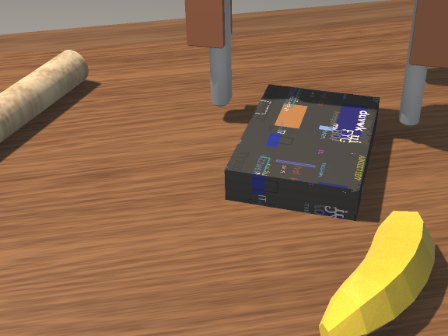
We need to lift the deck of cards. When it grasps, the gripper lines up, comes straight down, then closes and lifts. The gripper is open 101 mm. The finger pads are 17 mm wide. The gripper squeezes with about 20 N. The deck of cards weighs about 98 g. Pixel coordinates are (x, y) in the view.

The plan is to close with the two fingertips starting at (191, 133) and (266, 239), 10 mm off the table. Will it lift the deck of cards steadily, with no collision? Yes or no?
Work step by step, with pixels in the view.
Way in: clear.
The fingers overlap it by 9 mm from their tips.
They only catch its edge, so the first finger pushes it aside.
Answer: No
